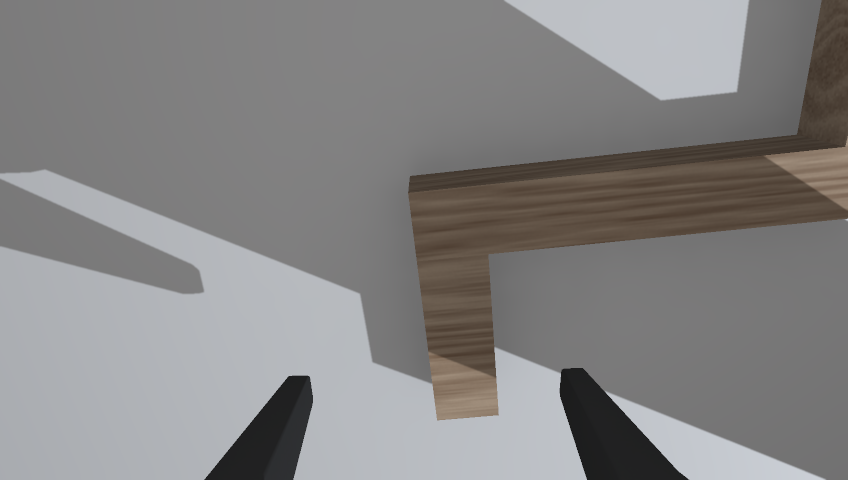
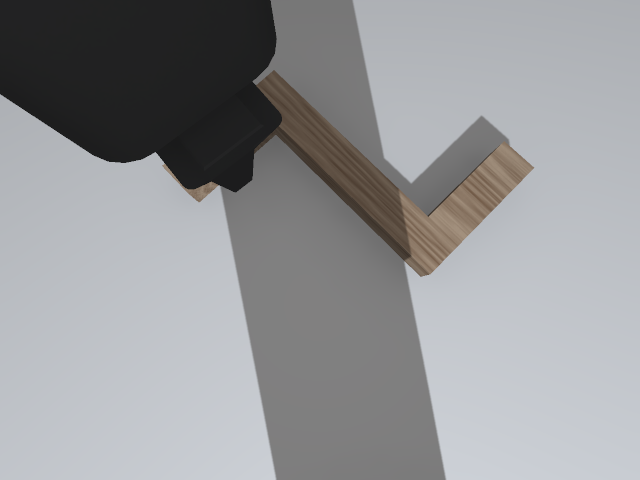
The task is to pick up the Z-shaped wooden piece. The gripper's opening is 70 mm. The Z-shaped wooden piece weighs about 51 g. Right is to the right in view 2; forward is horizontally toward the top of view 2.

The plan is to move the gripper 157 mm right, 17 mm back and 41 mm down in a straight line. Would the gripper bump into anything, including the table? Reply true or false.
true
